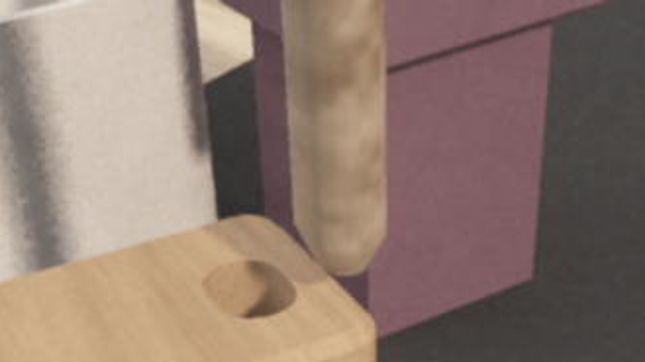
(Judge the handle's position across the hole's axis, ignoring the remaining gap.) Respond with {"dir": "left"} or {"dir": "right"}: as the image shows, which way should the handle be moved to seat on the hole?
{"dir": "left"}

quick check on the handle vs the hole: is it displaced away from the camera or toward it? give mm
toward the camera, 2.4 mm
